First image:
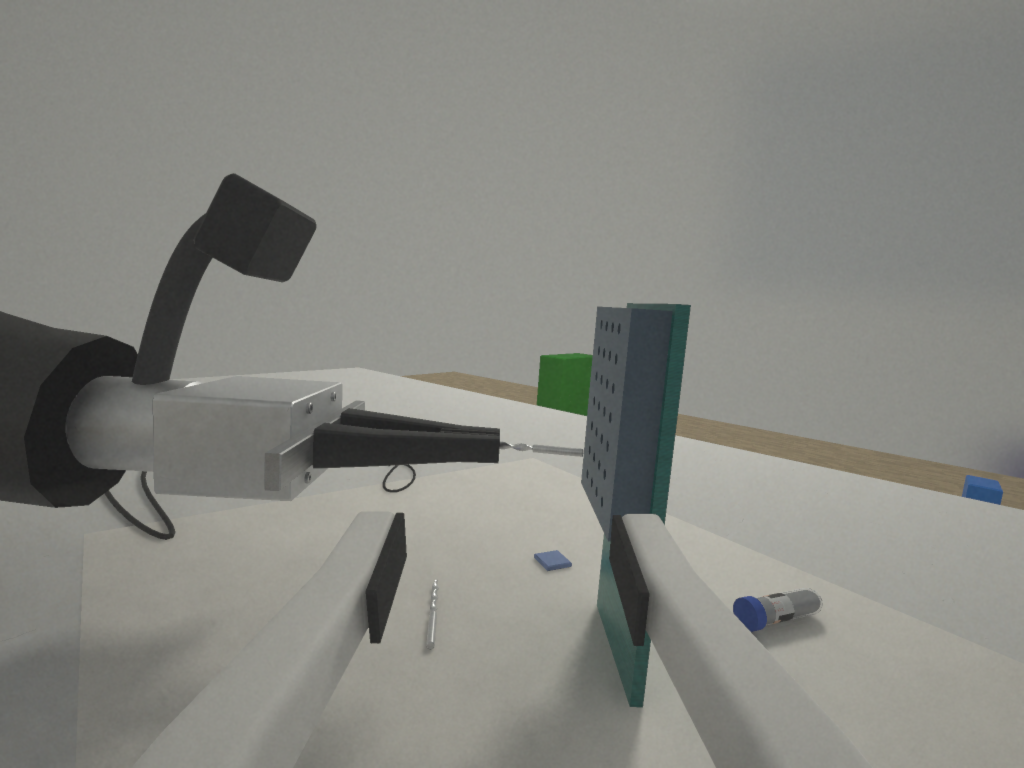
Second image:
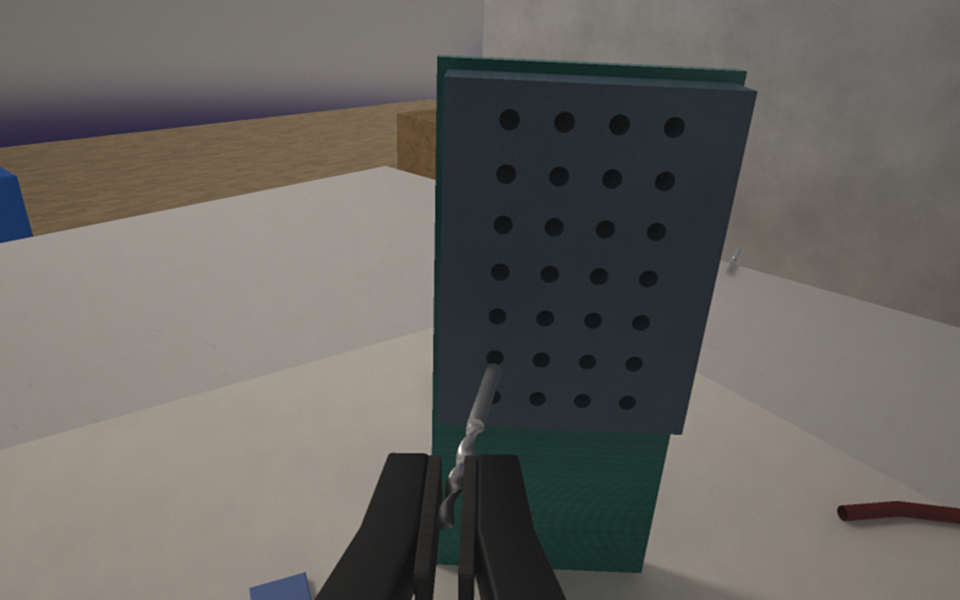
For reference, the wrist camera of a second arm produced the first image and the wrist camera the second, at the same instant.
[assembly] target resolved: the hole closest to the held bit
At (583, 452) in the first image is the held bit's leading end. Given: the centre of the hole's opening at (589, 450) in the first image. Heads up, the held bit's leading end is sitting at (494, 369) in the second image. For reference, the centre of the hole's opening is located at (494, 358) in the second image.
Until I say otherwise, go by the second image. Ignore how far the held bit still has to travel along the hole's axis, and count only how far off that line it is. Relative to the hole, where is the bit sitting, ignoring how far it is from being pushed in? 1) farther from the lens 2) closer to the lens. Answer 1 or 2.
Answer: 1
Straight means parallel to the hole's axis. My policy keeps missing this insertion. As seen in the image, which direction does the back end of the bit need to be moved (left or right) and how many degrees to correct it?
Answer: Right, 10 degrees
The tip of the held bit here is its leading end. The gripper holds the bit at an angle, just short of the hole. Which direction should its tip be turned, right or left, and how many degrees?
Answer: Left, 10 degrees
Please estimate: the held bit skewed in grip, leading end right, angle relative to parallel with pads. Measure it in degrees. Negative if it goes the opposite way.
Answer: 10
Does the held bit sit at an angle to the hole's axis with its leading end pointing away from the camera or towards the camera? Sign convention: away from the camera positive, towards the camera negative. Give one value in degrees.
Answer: 0
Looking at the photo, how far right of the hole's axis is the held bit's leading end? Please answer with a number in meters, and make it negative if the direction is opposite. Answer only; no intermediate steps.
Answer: 0.000
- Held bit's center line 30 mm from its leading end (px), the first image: (518, 446)
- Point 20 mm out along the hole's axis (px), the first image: (546, 447)
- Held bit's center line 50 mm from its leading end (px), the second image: (445, 516)
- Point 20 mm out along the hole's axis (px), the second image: (495, 404)
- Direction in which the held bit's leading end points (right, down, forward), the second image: [0.19, -0.43, 0.88]
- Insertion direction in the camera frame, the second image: [0.01, -0.43, 0.90]
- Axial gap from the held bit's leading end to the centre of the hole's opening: 0.003 m
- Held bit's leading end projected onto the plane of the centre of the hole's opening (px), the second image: (494, 363)
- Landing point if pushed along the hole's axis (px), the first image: (589, 453)
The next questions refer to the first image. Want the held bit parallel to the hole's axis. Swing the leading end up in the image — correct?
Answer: Yes
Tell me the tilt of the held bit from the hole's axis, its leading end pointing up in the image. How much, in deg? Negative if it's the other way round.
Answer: -2
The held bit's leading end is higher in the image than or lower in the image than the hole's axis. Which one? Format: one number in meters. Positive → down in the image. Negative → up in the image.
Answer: 0.002
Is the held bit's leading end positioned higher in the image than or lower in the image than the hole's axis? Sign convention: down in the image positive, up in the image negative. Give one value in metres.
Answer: 0.002
